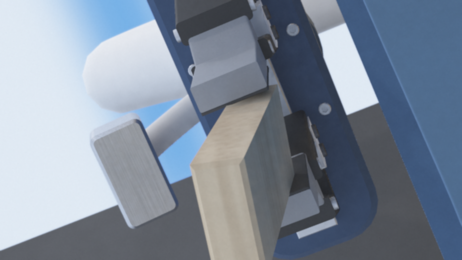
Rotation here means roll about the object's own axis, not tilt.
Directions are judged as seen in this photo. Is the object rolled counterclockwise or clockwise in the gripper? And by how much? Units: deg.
Clockwise, 12°
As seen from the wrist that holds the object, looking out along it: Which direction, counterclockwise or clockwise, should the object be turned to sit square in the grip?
Clockwise
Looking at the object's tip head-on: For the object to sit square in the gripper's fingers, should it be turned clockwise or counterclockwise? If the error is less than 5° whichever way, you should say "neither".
Counterclockwise
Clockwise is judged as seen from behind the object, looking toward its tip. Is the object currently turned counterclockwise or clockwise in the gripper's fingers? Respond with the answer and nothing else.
Counterclockwise
